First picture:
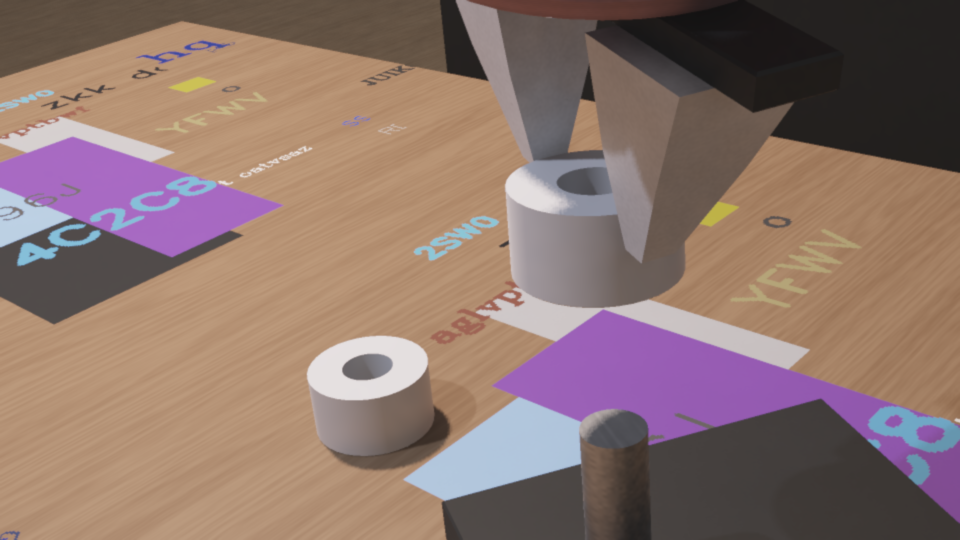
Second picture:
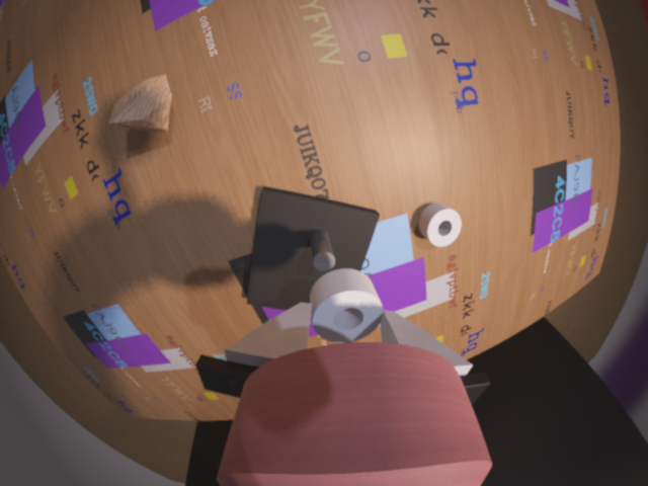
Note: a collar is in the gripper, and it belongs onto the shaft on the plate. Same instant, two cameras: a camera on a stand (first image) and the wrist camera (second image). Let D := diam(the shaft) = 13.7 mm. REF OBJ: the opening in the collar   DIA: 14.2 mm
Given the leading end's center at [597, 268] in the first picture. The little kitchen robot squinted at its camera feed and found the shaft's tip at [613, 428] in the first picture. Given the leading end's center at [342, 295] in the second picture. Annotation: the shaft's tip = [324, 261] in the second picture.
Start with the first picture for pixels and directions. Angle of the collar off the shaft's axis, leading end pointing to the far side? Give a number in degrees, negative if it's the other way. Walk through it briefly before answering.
If it were straight, the collar would be seen about 63° from end-on
It's seen about 64° from end-on
Its tail end leans 64 - 63 = 1° to the far side, so its leading end points to the near side
Answer: -1
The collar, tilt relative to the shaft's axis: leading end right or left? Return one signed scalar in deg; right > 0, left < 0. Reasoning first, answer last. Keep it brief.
Leading end at [597, 268]
10 mm back along its center line: [596, 220]
If it were straight, that would be at [595, 221]
The difference has a component of 0.6 px right
At about 5.34 px/mm, that's 0.6 / 5.34 = 0.1 mm
Its tail end leans asin(0.1 / 10) = 1° that way, so its leading end points left
Answer: -1
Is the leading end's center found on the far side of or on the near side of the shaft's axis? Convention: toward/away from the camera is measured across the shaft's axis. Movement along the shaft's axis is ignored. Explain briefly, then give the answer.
The first picture: leading end at [597, 268], shaft at [613, 428]
The second picture: leading end at [342, 295], shaft at [324, 261]
Let g be the gap along the axis, d the offset away from the first picture's camera, and s the offset to the right in the first picture
s ≈ -1.6 mm
In the first picture it looks 30.4 mm out along the axis: 0.82 g + 0.57 d = 30.4
In the second picture it looks 5.6 mm across the axis (right is positive): 0.7 d - 0.72 s = 5.6
Solving: g = 32.7 mm, d = 6.4 mm
Answer: far side
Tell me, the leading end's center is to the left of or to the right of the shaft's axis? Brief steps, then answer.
Leading end at [597, 268], shaft at [613, 428]
Gap along the axis ≈ 32.5 mm
Pushed straight on, it lands at [604, 410]
Its miss has a component of 8.1 px left
Scale that way ≈ 5.0 px/mm
Offset = 8.1 / 5.0 = 1.6 mm
Answer: left
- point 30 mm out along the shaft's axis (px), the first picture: [607, 295]
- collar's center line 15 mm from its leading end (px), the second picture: [347, 314]
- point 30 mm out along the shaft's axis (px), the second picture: [329, 289]
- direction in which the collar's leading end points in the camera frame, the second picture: [-0.11, -0.44, 0.89]
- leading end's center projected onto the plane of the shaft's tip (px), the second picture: [333, 264]
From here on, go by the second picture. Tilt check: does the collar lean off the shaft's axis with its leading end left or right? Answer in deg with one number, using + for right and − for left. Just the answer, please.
0
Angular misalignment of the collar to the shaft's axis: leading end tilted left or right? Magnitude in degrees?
0 deg
